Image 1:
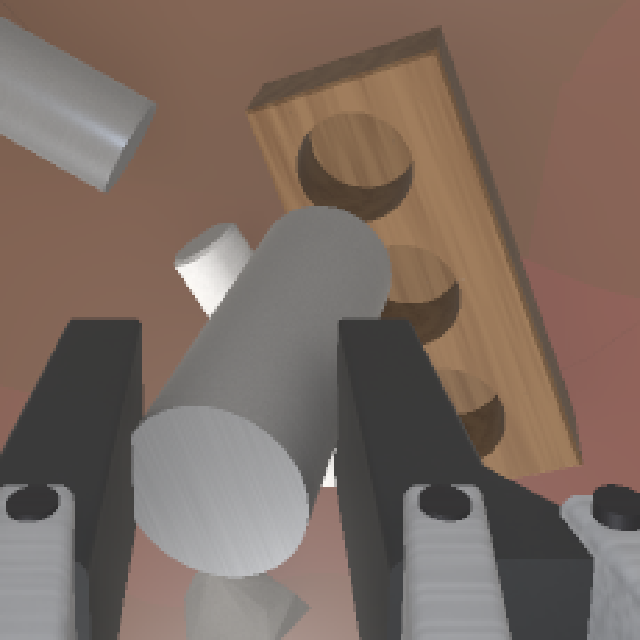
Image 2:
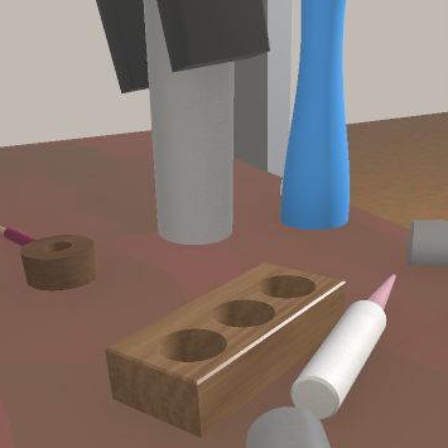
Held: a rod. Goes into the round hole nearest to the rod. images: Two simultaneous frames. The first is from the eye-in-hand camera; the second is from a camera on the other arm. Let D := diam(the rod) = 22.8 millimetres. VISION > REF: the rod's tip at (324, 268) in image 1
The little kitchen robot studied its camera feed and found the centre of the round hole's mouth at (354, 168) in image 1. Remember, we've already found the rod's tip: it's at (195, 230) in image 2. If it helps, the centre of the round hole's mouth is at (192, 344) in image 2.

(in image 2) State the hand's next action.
Swing the rod's tail end 4° to the far side, pivoting on its tip. Shift the rod 4 mm left and 1 mm to the near side. Then push it straight in.
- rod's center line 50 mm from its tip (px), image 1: (238, 439)
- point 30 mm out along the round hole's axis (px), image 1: (335, 227)
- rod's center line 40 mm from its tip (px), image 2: (191, 88)
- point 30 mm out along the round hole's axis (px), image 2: (185, 260)
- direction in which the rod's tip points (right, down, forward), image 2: [-0.01, 0.81, 0.58]
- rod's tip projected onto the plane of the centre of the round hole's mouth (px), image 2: (202, 342)
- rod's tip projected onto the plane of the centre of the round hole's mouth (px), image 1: (350, 184)
